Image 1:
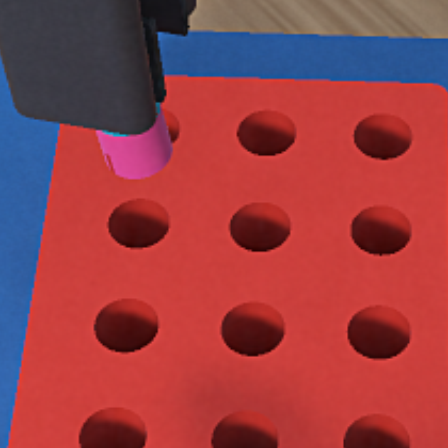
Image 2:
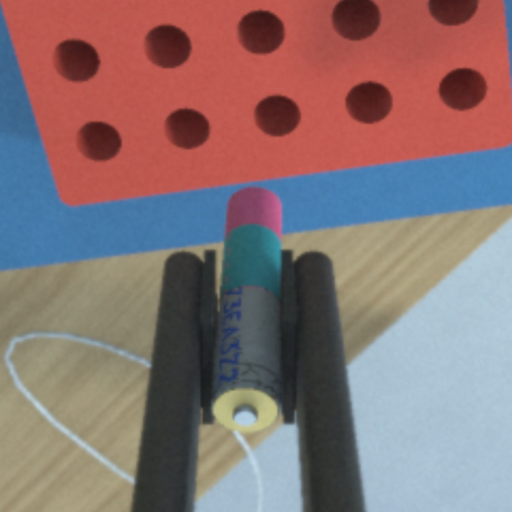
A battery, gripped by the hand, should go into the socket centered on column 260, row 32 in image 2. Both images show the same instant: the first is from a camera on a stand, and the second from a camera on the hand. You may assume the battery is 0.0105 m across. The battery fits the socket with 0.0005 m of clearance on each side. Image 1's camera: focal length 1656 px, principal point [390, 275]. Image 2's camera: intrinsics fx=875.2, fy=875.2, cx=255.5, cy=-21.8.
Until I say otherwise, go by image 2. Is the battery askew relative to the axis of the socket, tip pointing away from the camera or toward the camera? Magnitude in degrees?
Toward, 6 degrees
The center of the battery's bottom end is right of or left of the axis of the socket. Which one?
Right
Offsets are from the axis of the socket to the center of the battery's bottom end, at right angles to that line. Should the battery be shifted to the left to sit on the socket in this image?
Yes
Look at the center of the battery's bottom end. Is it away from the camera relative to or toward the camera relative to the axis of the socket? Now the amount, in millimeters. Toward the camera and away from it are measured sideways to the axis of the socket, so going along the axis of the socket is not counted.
Away, 16 mm
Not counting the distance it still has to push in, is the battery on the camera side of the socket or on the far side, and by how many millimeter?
On the far side, 16 mm.
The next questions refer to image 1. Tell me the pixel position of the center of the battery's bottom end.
[139, 154]
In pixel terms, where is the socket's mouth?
[253, 328]
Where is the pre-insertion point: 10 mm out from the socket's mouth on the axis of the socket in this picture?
[250, 297]
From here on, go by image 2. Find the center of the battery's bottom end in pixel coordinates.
[254, 206]
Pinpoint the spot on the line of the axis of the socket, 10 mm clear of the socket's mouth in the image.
[259, 50]
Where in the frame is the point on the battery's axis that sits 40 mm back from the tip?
[246, 387]
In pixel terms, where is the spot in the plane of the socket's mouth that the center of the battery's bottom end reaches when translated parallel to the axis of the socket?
[260, 95]
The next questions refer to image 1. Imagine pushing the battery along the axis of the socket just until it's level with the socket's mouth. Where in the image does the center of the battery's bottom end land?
[163, 312]
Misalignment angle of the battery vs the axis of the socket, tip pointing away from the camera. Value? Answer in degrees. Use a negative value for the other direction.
-2
